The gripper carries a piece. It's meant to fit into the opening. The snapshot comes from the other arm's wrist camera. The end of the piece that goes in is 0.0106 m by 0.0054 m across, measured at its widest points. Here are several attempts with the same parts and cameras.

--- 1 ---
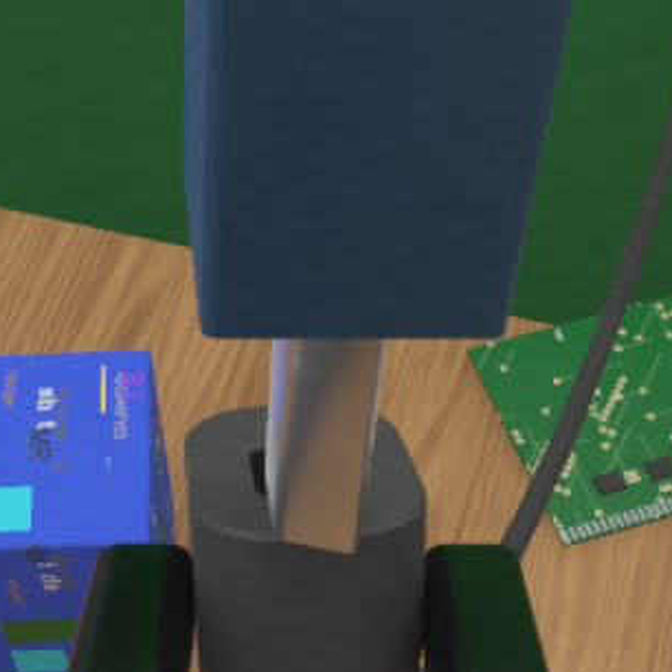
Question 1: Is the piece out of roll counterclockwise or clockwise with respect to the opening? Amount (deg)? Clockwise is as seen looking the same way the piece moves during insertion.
0.0°
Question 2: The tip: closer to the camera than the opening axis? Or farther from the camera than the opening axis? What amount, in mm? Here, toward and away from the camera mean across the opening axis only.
closer, 8.7 mm
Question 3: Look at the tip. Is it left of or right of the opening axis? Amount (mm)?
right, 1.2 mm
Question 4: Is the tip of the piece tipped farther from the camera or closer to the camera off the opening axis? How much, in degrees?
farther, 14.4°
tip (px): (308, 503)
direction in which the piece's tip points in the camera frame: [-0.07, 0.69, 0.72]
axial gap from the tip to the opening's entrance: 1.5 mm

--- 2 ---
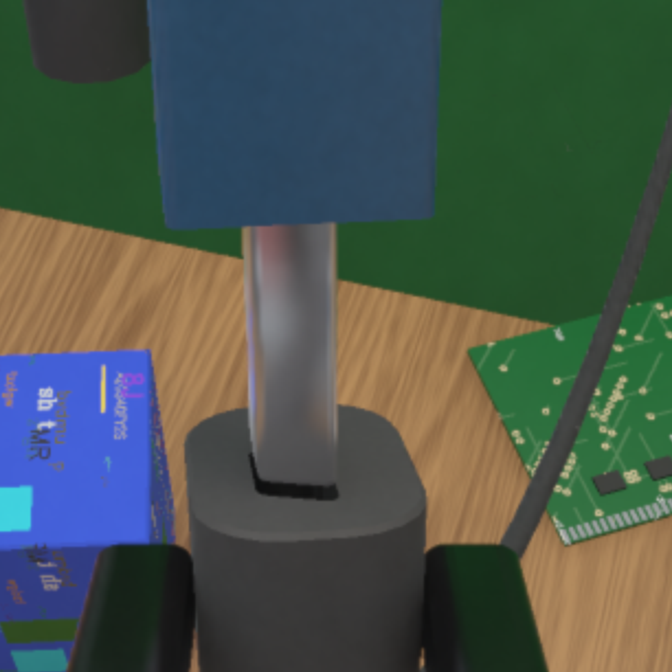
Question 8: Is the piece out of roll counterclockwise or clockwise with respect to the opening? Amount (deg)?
0.0°
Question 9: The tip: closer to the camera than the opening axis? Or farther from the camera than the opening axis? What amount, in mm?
0.0 mm
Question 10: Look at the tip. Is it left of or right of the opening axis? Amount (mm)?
0.0 mm
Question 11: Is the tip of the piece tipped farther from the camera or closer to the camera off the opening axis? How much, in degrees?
0.0°
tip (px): (291, 458)
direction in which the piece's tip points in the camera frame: [0.01, 0.85, 0.53]
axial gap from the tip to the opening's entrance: 0.9 mm

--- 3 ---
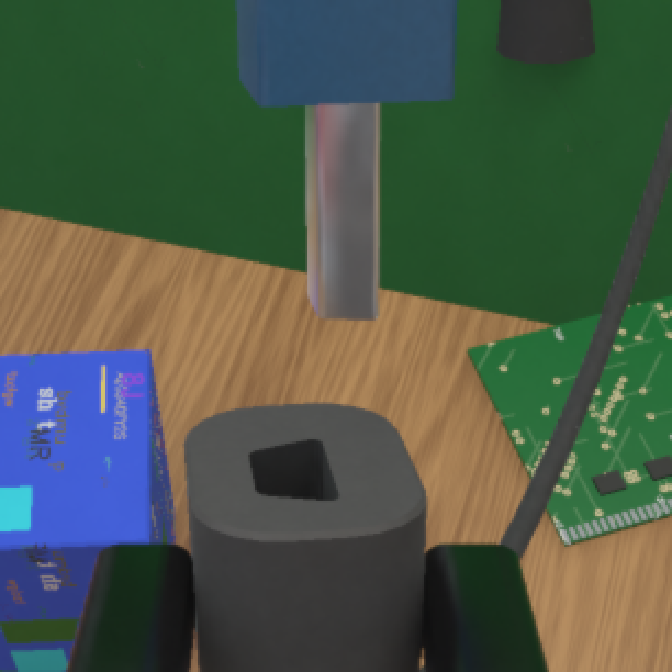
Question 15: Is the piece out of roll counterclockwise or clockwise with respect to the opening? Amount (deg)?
counterclockwise, 0.8°
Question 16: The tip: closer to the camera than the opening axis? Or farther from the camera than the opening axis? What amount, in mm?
farther, 33.9 mm
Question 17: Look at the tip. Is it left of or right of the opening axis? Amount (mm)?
right, 4.1 mm
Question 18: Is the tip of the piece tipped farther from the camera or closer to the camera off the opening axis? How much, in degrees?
closer, 2.2°
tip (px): (341, 307)
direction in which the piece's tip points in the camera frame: [0.02, 0.87, 0.50]
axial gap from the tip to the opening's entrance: 1.2 mm

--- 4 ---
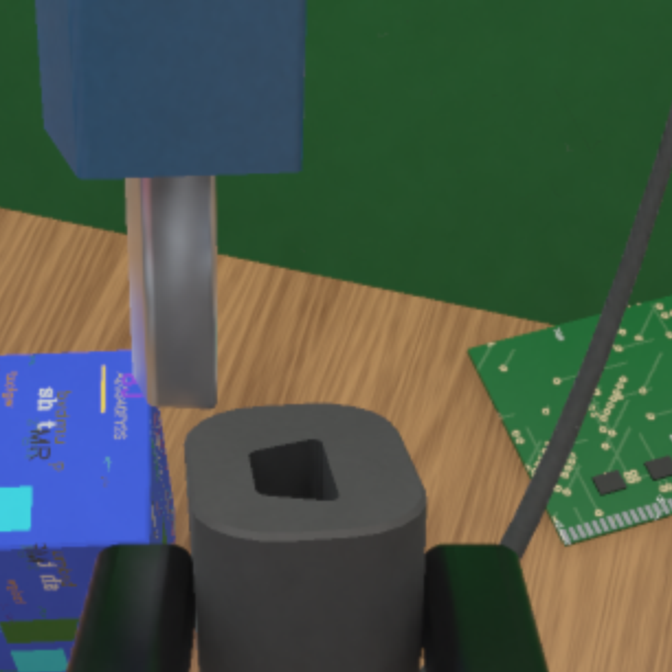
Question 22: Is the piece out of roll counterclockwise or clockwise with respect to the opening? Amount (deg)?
counterclockwise, 9.9°
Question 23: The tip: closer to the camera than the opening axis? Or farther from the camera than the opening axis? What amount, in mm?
farther, 16.4 mm
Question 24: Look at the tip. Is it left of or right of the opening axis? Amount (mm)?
left, 8.8 mm
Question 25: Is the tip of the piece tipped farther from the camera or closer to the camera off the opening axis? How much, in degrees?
0.0°
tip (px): (172, 388)
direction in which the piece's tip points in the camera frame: [-0.03, 0.85, 0.53]
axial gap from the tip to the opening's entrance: 0.3 mm
